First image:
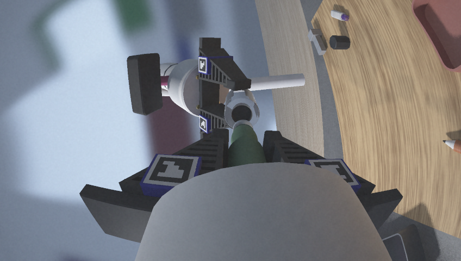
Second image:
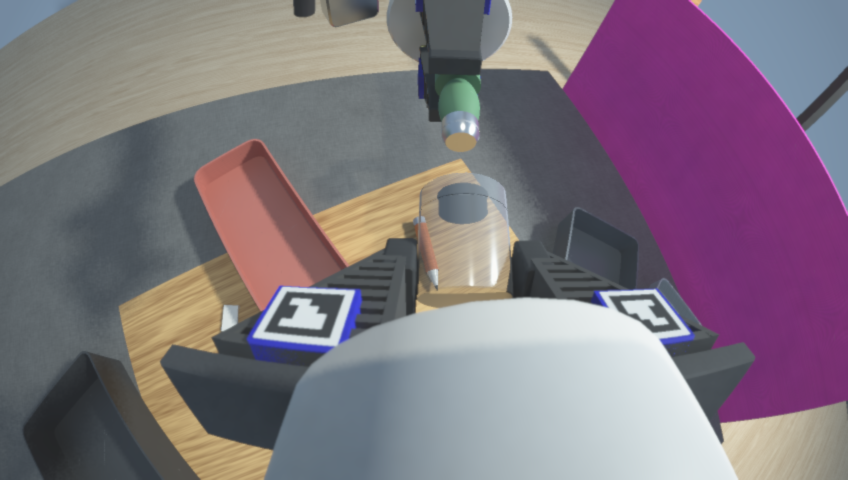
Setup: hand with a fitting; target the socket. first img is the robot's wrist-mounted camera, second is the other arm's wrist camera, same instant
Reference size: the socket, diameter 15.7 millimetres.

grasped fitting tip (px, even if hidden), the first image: (242, 127)
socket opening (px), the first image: (242, 114)
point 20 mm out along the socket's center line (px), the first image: (243, 125)
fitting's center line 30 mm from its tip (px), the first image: (245, 152)
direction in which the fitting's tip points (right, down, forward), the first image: [0.00, -0.46, 0.89]
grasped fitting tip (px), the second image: (460, 142)
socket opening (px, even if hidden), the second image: (462, 196)
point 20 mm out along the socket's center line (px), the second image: (460, 148)
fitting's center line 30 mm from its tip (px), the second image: (458, 87)
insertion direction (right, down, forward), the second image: [-0.03, 0.92, -0.40]
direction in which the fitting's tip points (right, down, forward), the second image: [-0.03, 0.92, -0.40]
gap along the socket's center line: 22.2 mm
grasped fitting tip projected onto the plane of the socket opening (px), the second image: (462, 195)
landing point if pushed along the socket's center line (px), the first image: (241, 114)

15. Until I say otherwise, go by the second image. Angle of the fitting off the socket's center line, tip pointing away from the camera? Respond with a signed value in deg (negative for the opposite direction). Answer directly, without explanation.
0
